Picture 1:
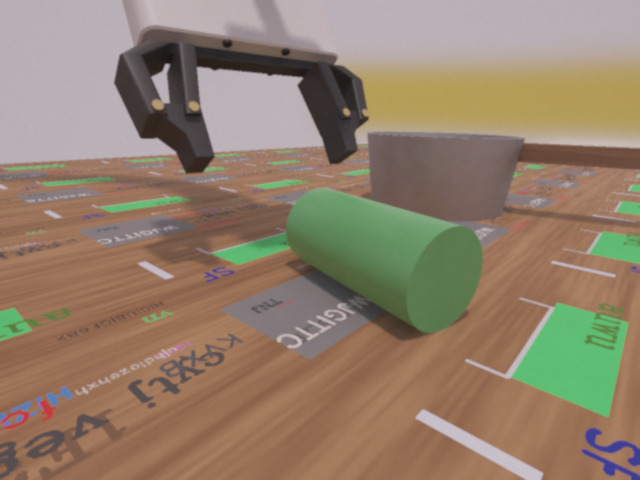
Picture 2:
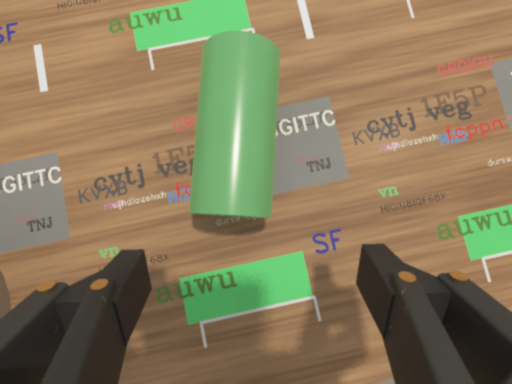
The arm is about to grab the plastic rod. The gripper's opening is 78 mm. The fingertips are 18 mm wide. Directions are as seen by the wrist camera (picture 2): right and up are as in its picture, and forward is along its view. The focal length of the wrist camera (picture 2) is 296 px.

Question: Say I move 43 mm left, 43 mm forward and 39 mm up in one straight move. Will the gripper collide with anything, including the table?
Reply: Yes.

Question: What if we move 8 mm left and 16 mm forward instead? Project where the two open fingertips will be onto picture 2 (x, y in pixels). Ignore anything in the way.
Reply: (142, 260) and (326, 255)

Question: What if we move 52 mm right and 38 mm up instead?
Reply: (289, 166) and (498, 161)

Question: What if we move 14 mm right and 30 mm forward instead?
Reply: (202, 253) and (366, 249)

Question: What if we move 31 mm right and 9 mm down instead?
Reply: (231, 293) and (440, 287)

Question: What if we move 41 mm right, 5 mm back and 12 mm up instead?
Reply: (258, 238) and (478, 233)

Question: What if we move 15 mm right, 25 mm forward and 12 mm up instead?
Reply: (200, 229) and (371, 226)

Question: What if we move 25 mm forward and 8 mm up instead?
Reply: (168, 238) and (339, 234)
